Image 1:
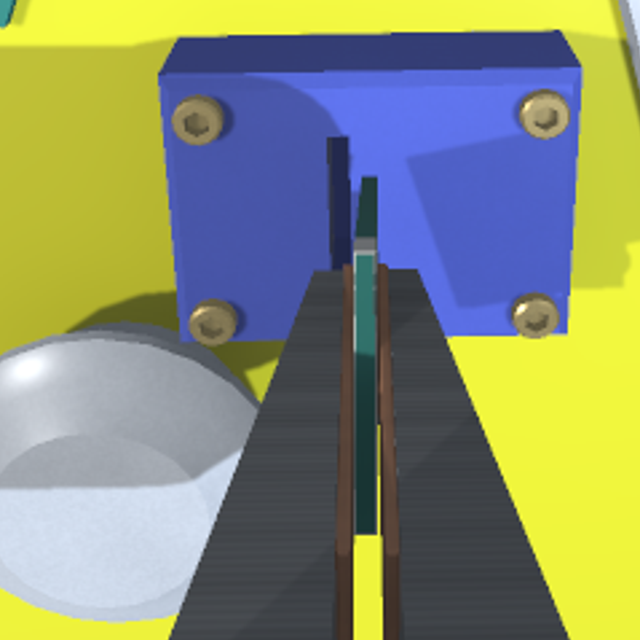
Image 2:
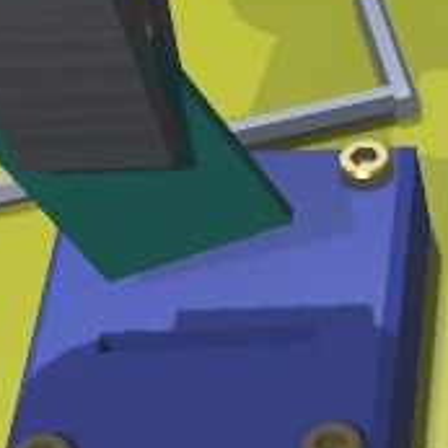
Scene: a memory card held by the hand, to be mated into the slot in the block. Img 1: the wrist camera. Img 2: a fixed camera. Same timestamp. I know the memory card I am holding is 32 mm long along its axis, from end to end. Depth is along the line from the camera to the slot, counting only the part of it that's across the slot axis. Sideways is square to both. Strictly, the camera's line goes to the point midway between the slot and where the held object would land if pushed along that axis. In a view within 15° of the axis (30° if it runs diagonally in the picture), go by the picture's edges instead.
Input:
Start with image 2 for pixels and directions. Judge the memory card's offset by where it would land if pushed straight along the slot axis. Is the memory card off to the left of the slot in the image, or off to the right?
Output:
It's off to the right.
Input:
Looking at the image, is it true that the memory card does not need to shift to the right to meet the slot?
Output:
Yes
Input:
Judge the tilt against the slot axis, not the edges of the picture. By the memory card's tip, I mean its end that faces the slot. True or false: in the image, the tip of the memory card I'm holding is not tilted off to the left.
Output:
True
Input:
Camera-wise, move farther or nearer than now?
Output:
Nearer
